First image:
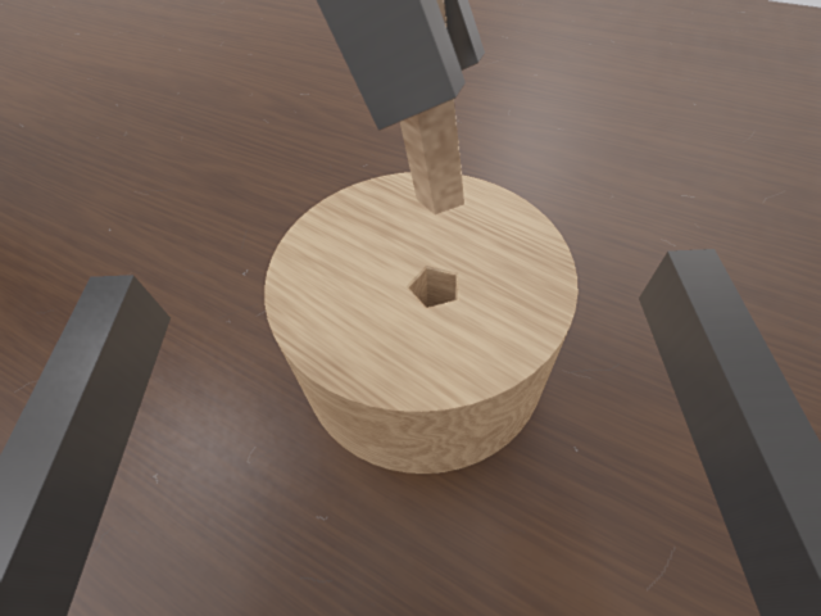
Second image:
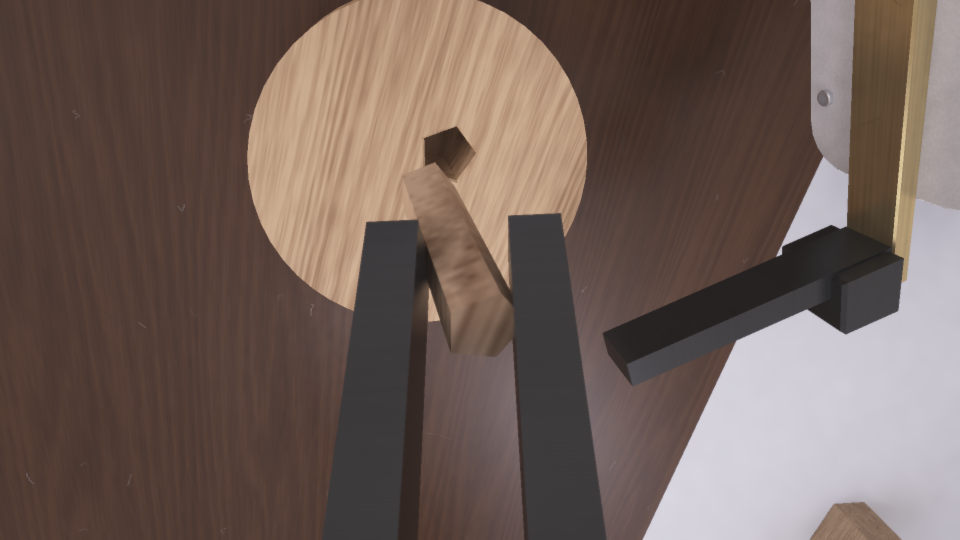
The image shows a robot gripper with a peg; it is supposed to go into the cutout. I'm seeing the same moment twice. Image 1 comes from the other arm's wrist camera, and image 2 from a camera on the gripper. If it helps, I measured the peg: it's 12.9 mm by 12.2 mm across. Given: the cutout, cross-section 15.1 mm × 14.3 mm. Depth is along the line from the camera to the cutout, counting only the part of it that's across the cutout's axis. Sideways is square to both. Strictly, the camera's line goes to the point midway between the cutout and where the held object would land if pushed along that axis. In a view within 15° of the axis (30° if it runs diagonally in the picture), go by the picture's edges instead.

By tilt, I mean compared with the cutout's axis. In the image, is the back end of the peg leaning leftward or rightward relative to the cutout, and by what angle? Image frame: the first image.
Leftward, 7°
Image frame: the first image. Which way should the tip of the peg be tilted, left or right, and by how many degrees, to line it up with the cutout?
Left, 7 degrees
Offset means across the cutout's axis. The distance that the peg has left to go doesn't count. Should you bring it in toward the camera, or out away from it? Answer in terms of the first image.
In toward the camera
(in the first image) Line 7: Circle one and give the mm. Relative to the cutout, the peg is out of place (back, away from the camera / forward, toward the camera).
Back, away from the camera, 8.9 mm
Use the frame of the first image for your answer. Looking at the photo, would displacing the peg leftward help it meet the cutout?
Yes
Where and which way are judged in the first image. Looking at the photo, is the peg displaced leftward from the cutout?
No
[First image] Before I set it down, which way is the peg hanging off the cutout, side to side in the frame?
Right
